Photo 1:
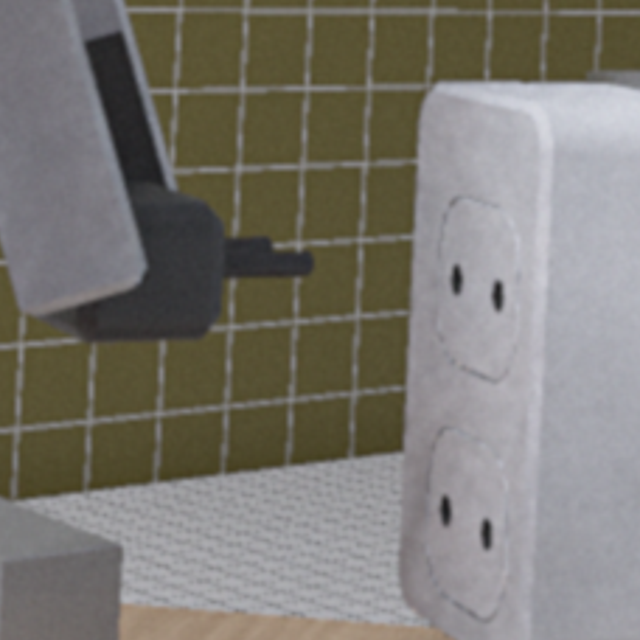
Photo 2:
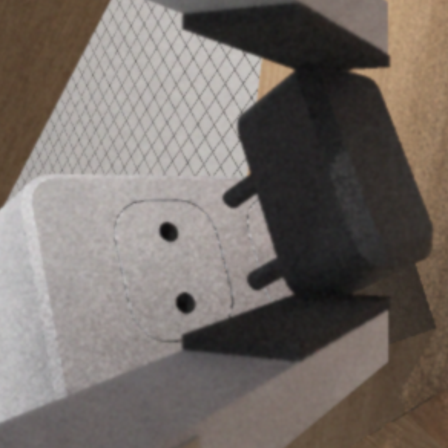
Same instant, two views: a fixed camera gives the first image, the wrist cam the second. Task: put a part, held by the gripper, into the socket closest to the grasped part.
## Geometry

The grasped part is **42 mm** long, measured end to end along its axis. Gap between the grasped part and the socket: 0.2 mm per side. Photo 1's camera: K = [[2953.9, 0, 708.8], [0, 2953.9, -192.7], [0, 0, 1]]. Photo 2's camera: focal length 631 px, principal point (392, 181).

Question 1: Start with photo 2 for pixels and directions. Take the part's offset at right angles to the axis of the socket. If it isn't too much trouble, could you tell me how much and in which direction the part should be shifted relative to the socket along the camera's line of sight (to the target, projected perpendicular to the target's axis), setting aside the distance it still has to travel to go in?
6.5 mm away from the camera
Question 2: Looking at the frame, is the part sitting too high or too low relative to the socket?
Too low
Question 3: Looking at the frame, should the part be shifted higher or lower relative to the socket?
Higher
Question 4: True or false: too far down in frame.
True
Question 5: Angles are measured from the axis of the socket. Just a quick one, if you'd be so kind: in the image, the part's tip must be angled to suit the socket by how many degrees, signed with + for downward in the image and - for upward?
-2°
